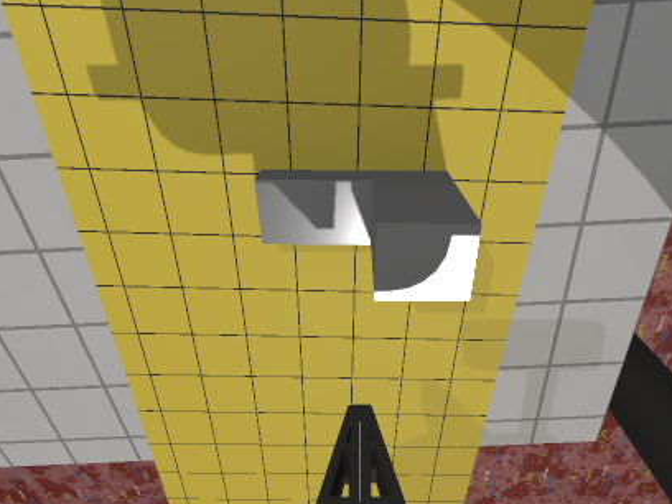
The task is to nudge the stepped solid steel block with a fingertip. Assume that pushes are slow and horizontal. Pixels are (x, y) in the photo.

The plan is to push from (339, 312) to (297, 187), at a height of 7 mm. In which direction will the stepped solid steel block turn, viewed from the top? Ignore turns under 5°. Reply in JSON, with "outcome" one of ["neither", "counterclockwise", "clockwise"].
{"outcome": "clockwise"}

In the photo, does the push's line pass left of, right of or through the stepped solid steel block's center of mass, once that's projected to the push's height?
Left of it

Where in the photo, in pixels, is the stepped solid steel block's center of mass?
(387, 222)

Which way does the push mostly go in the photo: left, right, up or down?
up
